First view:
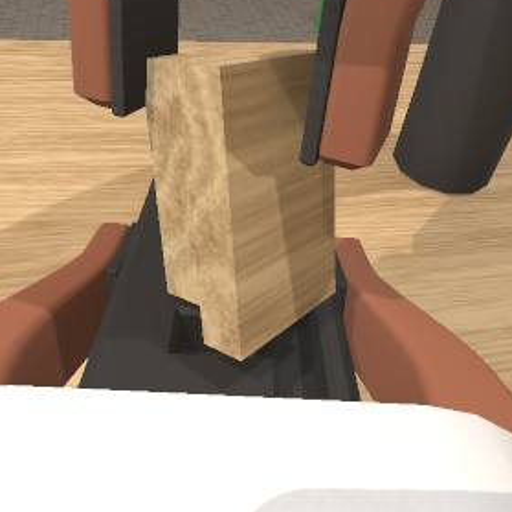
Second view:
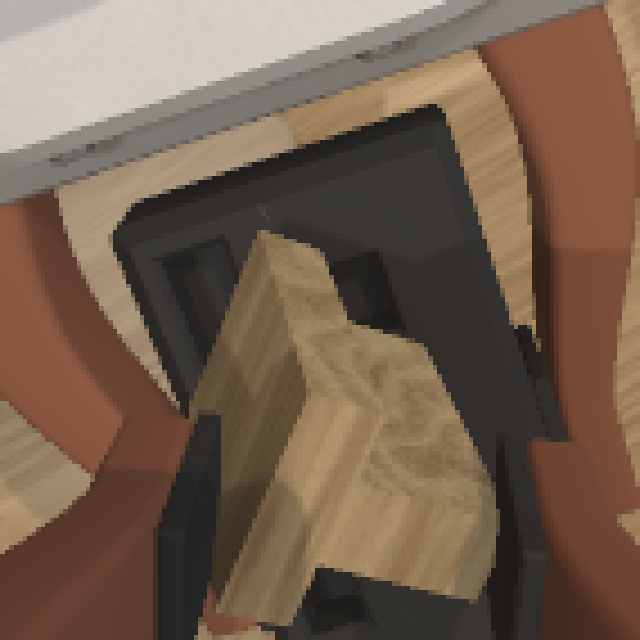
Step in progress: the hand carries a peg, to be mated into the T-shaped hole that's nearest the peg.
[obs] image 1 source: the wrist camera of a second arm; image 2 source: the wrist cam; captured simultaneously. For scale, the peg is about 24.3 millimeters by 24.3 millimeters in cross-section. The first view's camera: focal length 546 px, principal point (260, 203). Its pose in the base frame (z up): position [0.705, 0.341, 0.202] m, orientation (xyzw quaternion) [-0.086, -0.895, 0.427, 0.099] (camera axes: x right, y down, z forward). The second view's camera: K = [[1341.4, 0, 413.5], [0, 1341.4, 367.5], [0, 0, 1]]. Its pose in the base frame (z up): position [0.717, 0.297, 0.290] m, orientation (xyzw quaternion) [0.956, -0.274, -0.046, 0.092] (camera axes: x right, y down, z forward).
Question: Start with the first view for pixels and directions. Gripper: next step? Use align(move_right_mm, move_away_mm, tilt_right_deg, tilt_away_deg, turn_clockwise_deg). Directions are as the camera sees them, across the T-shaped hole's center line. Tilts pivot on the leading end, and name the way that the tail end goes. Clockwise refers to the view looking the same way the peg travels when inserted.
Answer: align(2.9, -2.7, 8, -10, -41)
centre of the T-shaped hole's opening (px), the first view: (250, 332)
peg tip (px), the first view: (235, 301)
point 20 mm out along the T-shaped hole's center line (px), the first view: (259, 232)
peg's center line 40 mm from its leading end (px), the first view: (217, 57)
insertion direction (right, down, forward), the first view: [-0.08, 0.87, 0.48]
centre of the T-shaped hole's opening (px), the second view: (290, 325)
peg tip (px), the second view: (318, 350)
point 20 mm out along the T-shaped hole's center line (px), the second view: (281, 382)
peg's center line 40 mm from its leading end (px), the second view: (381, 535)
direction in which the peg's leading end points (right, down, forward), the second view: [-0.21, -0.45, 0.87]
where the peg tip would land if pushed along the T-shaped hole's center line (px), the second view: (319, 338)
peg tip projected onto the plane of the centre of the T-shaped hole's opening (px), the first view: (234, 320)
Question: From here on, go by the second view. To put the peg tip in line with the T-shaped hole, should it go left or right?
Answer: left
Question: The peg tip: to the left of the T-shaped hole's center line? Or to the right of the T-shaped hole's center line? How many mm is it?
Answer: right, 3.7 mm
